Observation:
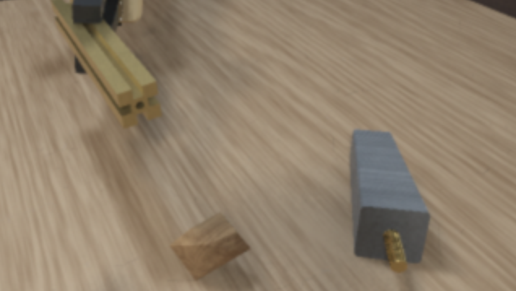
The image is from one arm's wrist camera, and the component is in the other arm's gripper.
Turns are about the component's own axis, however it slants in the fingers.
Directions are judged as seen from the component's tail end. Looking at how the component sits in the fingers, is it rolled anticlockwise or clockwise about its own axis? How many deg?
Clockwise, 8°
